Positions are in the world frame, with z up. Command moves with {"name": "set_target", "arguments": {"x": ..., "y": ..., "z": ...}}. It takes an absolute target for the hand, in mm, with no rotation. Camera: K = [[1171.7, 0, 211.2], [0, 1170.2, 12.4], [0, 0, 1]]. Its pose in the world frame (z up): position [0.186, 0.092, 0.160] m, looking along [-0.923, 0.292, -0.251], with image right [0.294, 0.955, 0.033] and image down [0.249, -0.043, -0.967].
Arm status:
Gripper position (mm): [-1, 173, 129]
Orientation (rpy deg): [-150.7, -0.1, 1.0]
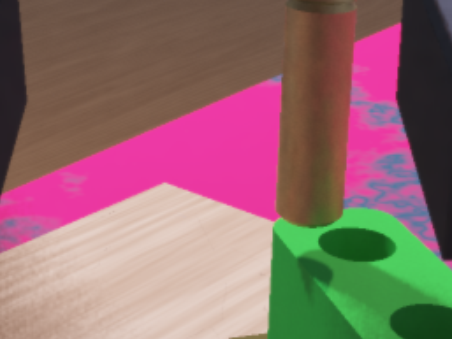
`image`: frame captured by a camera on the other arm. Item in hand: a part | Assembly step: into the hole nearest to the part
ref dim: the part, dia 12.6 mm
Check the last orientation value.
[-150.7, -0.1, 1.0]
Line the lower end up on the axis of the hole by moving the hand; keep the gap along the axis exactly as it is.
{"name": "set_target", "arguments": {"x": -2, "y": 184, "z": 129}}
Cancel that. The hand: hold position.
{"name": "set_target", "arguments": {"x": -1, "y": 173, "z": 129}}
